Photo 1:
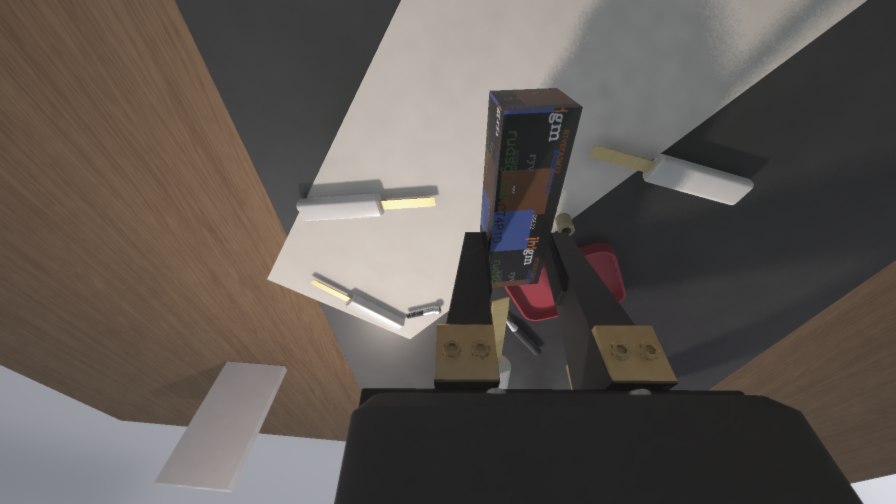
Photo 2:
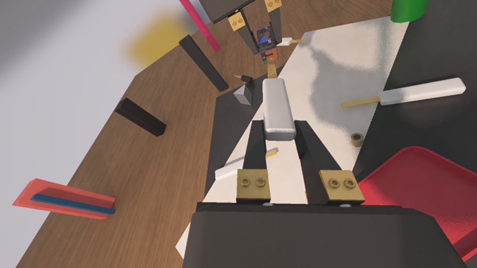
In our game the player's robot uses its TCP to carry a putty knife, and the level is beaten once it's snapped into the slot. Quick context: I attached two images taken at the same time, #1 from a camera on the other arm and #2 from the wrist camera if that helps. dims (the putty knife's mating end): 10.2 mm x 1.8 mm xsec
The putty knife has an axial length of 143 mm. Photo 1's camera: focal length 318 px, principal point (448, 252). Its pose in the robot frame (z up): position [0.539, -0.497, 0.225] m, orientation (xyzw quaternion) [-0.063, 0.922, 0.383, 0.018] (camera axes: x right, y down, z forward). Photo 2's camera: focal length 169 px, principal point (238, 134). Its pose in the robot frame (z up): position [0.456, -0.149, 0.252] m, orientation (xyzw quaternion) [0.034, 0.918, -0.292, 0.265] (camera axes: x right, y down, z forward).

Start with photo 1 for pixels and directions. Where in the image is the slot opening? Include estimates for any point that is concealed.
(506, 270)

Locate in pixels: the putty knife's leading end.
(501, 299)

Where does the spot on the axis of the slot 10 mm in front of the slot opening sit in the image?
(504, 284)

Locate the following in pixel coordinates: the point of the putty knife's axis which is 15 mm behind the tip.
(498, 319)

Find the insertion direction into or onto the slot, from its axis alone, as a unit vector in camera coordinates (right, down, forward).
[-0.01, -0.75, -0.66]

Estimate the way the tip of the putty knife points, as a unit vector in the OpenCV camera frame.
[0.00, -0.83, -0.55]

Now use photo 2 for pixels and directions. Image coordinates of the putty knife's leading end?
(271, 64)

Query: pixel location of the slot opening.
(269, 55)

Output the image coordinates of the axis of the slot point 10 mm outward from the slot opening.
(269, 58)

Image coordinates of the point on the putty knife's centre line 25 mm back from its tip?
(272, 72)

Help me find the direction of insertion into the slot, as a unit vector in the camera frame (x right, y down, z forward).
[0.02, -0.76, 0.65]

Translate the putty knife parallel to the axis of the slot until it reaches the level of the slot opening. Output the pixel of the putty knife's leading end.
(269, 56)

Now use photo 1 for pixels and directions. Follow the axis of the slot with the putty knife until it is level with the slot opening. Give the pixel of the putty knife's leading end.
(505, 268)

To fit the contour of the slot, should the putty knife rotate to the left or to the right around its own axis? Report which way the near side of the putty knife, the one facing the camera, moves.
Left

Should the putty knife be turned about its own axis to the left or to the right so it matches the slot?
Left

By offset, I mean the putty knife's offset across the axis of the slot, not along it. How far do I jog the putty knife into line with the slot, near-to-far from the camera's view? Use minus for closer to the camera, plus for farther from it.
-2 mm

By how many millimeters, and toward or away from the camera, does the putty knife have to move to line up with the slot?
2 mm toward the camera.

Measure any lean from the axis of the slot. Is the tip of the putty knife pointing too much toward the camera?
No
